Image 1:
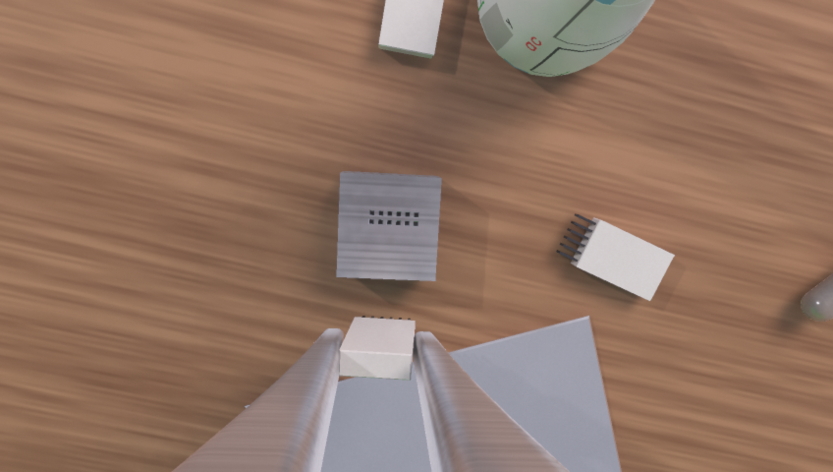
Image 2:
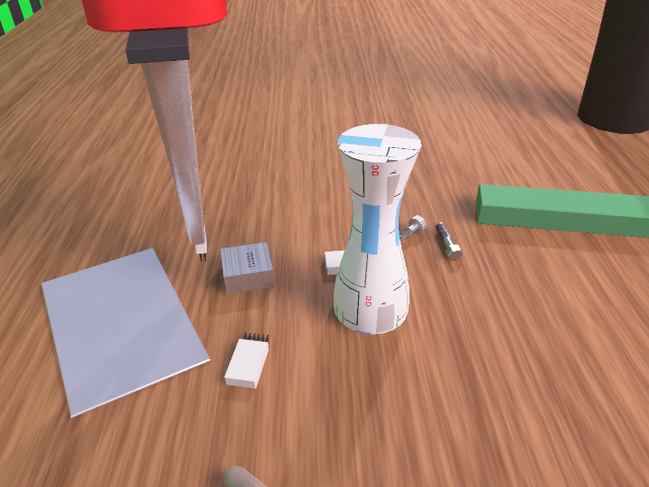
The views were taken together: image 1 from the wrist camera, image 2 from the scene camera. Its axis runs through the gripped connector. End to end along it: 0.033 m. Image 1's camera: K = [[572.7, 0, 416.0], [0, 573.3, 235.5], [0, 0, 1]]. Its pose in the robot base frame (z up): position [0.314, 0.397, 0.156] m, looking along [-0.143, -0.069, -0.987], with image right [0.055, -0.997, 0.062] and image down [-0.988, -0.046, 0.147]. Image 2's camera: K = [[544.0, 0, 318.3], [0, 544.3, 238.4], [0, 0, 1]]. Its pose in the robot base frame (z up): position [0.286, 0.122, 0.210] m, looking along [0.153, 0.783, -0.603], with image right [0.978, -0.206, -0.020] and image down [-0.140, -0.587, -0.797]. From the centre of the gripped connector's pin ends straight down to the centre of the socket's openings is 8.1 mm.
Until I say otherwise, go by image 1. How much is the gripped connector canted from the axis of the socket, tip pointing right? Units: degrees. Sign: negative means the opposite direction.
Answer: 4.9
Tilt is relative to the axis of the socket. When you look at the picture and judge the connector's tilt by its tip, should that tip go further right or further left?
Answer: The tip should go further left.
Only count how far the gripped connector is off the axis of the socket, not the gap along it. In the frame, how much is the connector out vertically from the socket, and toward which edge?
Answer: 28.4 mm, toward the bottom edge
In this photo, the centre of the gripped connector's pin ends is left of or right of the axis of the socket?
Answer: Left
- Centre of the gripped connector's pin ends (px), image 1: [386, 322]
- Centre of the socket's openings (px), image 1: [394, 218]
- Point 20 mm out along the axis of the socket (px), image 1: [395, 227]
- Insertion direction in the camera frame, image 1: [-0.06, -0.15, 0.99]
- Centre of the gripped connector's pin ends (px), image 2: [203, 255]
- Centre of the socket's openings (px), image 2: [250, 259]
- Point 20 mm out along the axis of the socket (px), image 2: [247, 234]
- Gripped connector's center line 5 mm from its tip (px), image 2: [201, 248]
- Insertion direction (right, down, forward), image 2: [0.02, 0.80, 0.60]
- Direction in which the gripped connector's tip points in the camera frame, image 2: [0.03, 0.85, 0.53]
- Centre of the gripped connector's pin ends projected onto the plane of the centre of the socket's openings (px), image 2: [205, 265]
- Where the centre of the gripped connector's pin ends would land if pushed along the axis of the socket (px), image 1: [386, 314]
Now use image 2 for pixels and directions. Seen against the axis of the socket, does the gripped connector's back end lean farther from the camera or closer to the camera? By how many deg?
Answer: Farther, 4.9°
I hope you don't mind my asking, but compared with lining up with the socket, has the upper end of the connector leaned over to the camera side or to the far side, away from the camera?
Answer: Far side
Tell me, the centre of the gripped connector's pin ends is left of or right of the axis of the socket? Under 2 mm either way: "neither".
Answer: Left
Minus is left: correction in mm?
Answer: 28.4 mm
